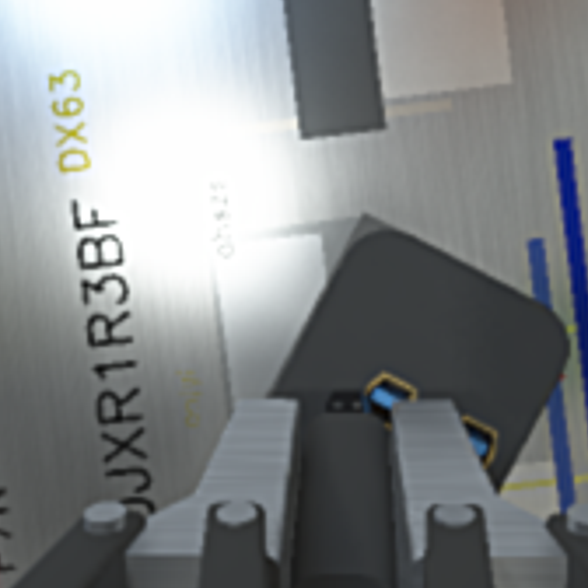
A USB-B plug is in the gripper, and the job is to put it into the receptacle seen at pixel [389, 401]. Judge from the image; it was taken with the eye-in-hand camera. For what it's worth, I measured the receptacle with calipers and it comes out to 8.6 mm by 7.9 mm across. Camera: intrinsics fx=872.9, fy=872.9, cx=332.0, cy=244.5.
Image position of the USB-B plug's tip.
x=347, y=406
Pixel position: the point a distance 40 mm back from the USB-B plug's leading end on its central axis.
x=344, y=549
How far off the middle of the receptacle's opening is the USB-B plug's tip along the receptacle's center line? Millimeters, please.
Unclear when looking along the axis: probably 1 to 19 mm. A side view would help.
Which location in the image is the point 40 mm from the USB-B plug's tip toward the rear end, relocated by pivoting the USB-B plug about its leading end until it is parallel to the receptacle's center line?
x=346, y=458
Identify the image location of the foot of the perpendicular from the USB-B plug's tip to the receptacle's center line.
x=390, y=406
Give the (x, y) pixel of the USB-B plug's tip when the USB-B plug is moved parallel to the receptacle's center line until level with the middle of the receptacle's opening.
x=348, y=401
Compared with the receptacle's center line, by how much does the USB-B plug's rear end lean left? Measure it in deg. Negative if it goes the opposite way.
0.5
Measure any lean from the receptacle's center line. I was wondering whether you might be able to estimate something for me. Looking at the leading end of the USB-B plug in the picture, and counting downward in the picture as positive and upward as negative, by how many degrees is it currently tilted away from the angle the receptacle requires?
-19.8°
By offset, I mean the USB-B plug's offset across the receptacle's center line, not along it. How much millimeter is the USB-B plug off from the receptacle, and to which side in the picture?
7.8 mm to the left
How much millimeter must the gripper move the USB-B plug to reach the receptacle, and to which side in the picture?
7.8 mm to the right
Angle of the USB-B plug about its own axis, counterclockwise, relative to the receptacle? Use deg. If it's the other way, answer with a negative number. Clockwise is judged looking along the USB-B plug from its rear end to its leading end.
27.8
